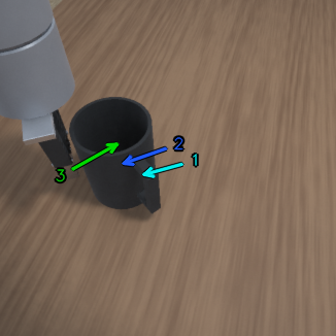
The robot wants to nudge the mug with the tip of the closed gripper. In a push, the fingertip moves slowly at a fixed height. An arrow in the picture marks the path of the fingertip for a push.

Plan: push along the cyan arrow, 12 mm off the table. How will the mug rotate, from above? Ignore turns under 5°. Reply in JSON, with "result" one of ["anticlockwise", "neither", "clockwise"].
{"result": "neither"}
